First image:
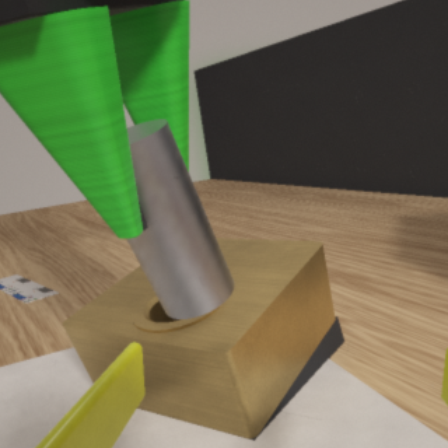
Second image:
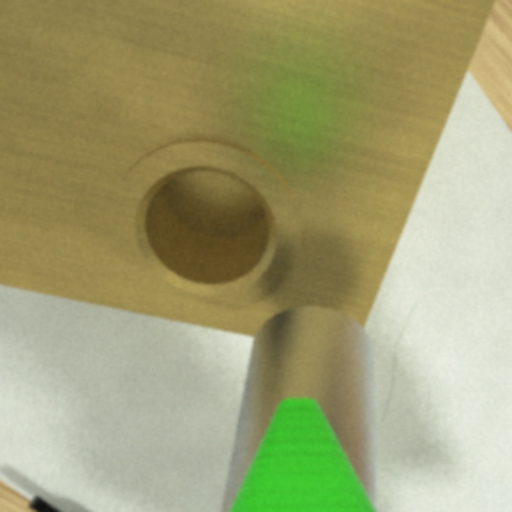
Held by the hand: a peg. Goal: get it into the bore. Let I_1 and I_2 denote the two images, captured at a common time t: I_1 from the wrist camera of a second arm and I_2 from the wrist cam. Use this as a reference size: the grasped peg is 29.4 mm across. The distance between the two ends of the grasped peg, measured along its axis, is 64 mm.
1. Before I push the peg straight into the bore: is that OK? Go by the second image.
Not yet. Tilt the peg's tail end 4 deg to the right and 5 deg toward the viewer, pivoting on its tip. Shift the peg 27 mm to the left and 20 mm toward the viewer. Then push it straight in.
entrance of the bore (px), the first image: (178, 302)
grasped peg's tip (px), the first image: (199, 295)
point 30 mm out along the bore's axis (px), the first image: (157, 244)
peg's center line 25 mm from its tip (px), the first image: (173, 241)
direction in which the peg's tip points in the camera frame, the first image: [0.29, 0.78, 0.55]
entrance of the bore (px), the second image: (206, 235)
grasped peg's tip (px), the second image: (312, 354)
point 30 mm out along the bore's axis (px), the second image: (190, 305)
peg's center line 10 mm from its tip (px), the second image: (309, 384)
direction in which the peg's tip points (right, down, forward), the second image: [0.09, -0.69, 0.72]
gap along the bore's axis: 17 mm
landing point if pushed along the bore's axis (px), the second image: (311, 315)
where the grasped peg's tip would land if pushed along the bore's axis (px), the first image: (211, 329)

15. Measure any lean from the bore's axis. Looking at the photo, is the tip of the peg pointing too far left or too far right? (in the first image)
It's pointing too far right.

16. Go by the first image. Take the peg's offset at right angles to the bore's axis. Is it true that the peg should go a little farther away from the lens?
Yes

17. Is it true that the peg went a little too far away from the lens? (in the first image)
No

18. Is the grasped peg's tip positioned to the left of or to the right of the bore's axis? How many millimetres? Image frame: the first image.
9 mm right

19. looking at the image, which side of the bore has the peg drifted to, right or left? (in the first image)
right
